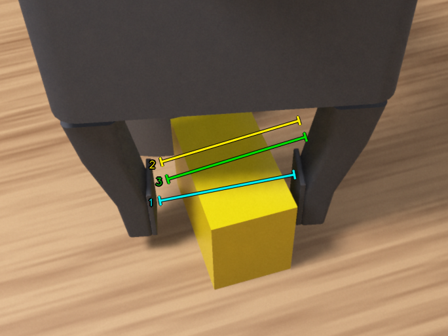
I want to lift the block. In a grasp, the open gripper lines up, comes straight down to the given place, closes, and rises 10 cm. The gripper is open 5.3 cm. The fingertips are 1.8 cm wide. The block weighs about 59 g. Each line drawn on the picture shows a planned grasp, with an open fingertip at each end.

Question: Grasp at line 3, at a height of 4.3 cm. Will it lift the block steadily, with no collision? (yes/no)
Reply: no
